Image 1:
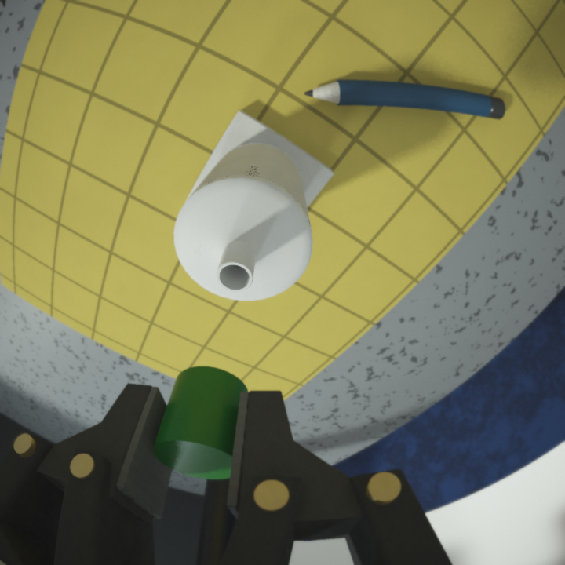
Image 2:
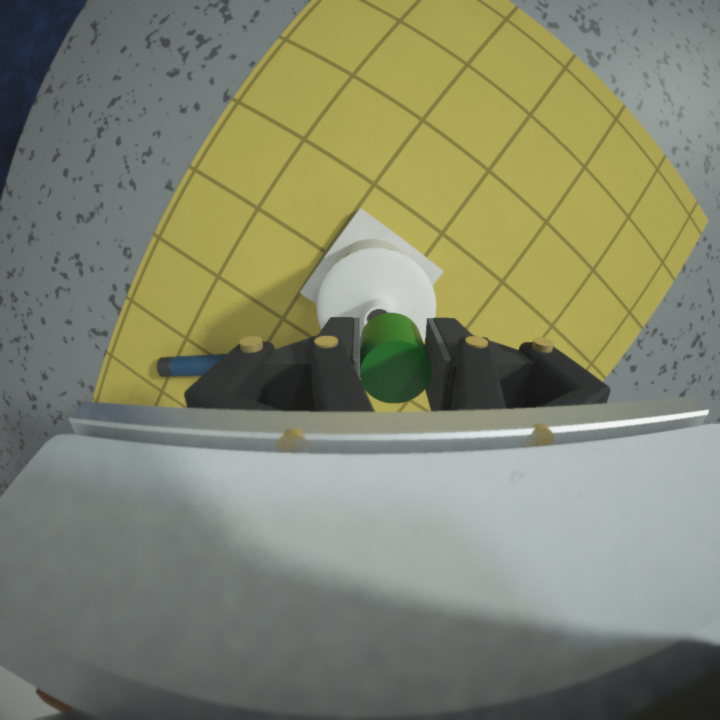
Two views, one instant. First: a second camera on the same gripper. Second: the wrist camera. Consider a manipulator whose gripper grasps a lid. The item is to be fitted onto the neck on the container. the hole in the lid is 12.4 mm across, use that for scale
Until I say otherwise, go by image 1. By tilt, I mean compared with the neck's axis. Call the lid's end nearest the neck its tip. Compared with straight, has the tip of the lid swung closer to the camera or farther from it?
farther
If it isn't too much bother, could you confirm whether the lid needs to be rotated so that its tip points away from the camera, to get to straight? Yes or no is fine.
No
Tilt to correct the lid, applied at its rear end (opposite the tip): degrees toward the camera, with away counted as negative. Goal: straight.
-6°
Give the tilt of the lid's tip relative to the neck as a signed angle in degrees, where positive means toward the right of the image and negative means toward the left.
+2°
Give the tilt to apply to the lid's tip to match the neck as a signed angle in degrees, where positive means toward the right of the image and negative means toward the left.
-2°
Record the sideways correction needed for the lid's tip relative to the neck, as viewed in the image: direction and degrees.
Left, 2°
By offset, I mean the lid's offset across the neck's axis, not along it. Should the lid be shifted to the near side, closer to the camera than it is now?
Yes
